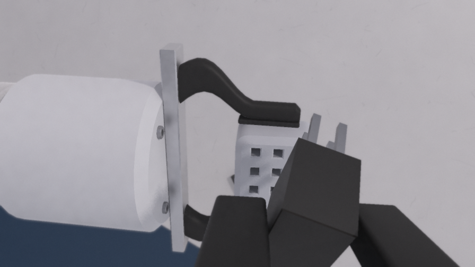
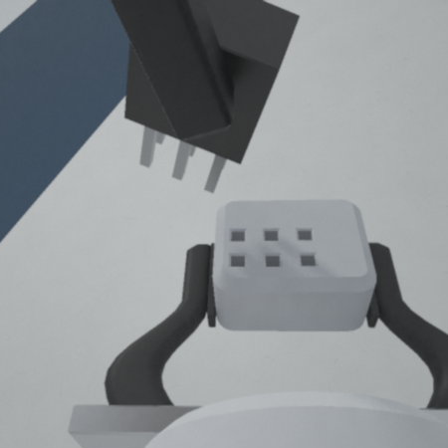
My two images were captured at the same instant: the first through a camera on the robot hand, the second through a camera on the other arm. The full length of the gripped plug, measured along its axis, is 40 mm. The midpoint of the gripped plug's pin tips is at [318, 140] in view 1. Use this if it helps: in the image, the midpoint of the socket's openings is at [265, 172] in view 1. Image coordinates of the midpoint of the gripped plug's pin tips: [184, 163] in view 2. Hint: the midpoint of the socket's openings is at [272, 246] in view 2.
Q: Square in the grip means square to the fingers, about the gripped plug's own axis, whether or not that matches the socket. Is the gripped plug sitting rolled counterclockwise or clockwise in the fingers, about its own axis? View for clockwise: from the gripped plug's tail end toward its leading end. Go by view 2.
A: Clockwise
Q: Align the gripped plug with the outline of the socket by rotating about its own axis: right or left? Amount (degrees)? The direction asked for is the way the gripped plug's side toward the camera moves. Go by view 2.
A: 14° right
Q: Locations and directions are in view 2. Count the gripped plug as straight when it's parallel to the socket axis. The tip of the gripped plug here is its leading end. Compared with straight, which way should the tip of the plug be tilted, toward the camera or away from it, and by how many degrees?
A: Toward the camera, 13°
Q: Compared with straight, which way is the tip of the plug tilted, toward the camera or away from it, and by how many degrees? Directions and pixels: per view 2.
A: Away from the camera, 13°
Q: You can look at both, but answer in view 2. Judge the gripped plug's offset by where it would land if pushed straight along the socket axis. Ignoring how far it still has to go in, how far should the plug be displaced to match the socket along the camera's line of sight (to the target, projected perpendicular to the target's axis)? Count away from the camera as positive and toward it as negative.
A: -17 mm
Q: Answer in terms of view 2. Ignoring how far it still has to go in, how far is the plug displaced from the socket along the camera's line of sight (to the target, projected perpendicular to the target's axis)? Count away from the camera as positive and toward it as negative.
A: +17 mm
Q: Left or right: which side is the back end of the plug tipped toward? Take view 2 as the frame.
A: Right
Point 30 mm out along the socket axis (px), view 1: [266, 225]
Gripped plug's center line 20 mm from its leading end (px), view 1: [310, 187]
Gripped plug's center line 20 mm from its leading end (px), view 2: [199, 101]
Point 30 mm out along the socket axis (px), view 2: [276, 138]
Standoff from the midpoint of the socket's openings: 13 mm
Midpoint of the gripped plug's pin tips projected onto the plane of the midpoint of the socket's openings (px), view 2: [189, 204]
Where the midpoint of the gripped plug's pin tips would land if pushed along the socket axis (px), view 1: [313, 123]
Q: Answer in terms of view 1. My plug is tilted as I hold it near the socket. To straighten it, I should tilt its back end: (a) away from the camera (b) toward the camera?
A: b
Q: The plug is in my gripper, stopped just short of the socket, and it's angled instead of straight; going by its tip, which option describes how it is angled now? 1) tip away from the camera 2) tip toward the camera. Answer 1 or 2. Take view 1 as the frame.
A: 2
